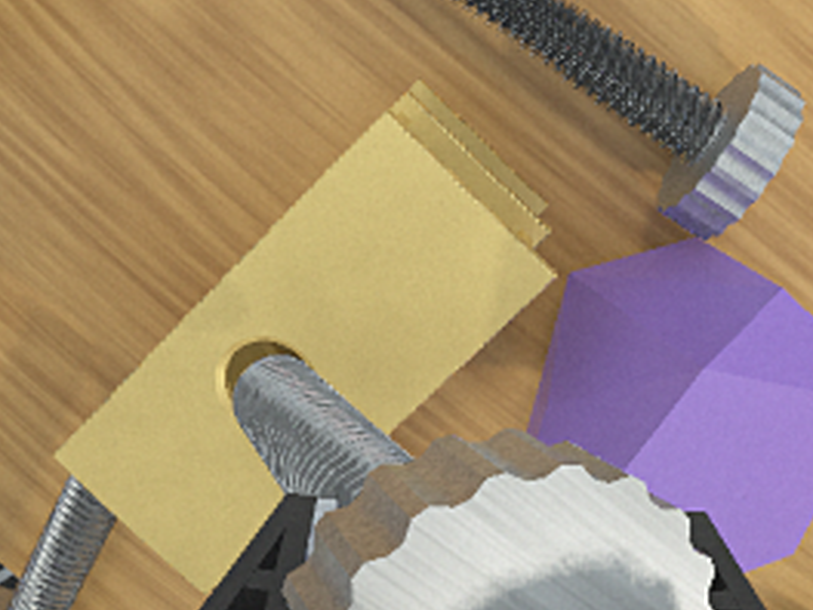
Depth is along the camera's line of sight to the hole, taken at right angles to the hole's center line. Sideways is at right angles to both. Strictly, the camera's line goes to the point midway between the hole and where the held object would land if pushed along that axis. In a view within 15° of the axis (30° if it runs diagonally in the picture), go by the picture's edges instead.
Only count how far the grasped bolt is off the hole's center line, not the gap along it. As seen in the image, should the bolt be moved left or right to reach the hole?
Left
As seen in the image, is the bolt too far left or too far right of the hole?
Too far right
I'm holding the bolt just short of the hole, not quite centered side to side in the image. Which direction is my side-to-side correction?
Leftward.
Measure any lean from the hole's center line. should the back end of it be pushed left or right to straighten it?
left
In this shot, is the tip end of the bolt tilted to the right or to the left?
It's tilted to the left.
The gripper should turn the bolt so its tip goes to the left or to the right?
So the tip goes to the right.
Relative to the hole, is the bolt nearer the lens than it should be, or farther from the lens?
Nearer
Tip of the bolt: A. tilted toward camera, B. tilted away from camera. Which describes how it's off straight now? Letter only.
B
